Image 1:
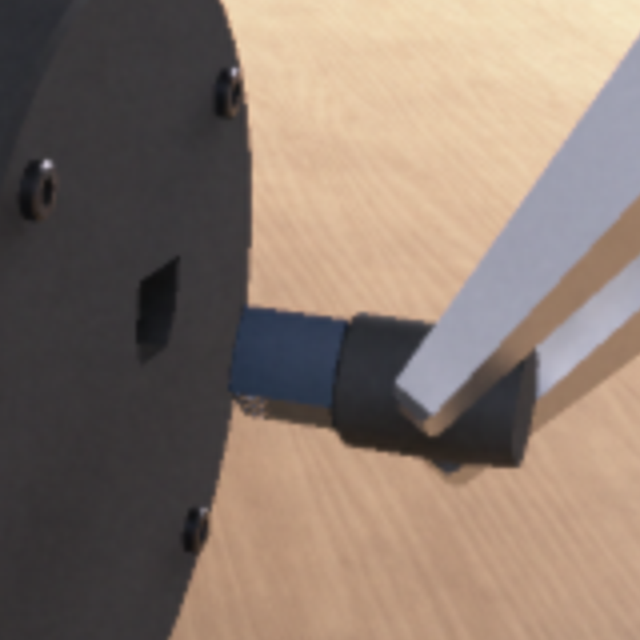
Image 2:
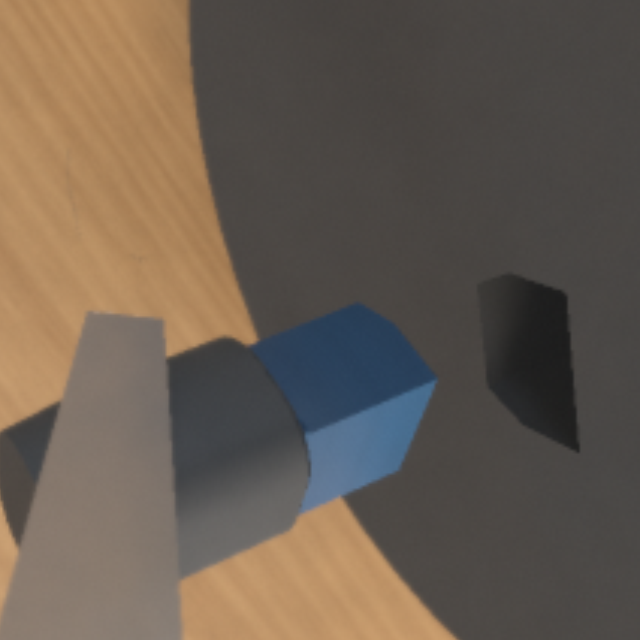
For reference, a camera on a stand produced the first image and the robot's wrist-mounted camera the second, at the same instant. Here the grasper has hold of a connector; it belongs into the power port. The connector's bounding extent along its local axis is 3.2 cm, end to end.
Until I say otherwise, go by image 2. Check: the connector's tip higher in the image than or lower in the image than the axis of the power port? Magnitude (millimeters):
higher, 2.3 mm

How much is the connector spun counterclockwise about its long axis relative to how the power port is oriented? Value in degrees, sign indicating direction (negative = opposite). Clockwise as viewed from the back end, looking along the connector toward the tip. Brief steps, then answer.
Across its tip, its midline runs from (350, 334) to (419, 425)
Matched to the power port, that would run from (349, 360) to (421, 398)
So it's rolled about 33° clockwise
Answer: -33

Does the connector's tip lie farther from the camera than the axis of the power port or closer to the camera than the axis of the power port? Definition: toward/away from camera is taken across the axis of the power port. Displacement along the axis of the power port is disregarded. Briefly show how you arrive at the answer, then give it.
Image 2: tip at (384, 378), power port at (525, 354)
Image 1: tip at (244, 363), power port at (156, 312)
Let g be the gap along the axis, d the offset away from image 2's camera, and s the offset downward in image 2
s ≈ -2.3 mm
In image 2 it looks 11.0 mm out along the axis: 0.82 g + 0.58 d + 0.01 s = 11.0
In image 1 it looks 4.2 mm across the axis (down is positive): 0.68 d - 0.73 s = 4.2
Solving: g = 10.8 mm, d = 3.7 mm
Answer: farther

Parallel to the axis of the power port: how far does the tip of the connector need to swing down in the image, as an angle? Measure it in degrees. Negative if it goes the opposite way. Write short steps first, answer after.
Tip at (384, 378)
10 mm back along its center line: (280, 422)
If it were straight, that would be at (280, 419)
The difference has a component of 2.9 px down in the image
At about 12.98 px/mm, that's 2.9 / 12.98 = 0.2 mm
Its back end leans asin(0.2 / 10) = 1° that way, so its tip points up in the image
Answer: 1
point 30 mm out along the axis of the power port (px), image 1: (414, 352)
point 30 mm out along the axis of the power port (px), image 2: (205, 482)
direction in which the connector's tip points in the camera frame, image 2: [0.89, -0.29, 0.35]
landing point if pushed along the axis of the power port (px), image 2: (489, 337)
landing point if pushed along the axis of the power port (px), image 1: (154, 348)

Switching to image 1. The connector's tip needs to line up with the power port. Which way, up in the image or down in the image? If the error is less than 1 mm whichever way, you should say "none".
up

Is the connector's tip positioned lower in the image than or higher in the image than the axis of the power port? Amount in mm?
lower, 4.2 mm
